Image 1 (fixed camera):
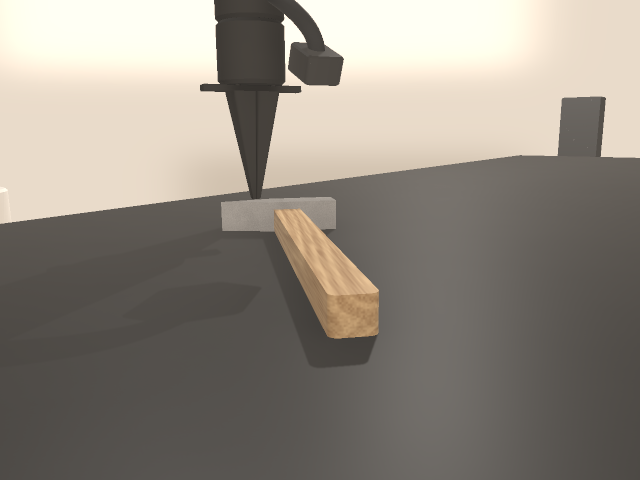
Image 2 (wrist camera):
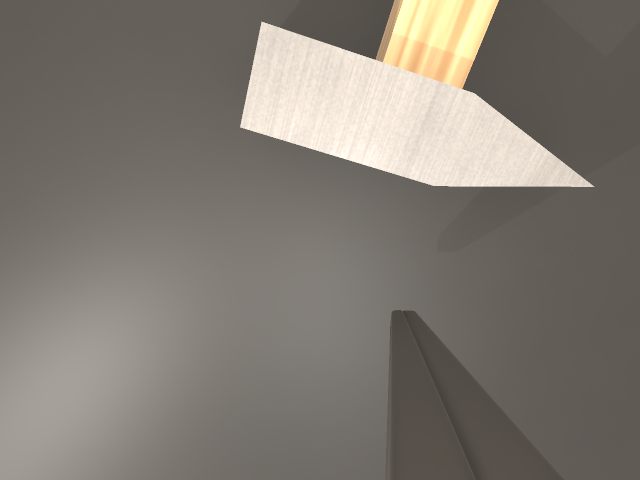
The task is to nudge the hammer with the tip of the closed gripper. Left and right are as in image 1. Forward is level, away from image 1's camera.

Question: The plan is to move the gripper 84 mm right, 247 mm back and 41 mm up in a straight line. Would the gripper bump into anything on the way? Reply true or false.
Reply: false
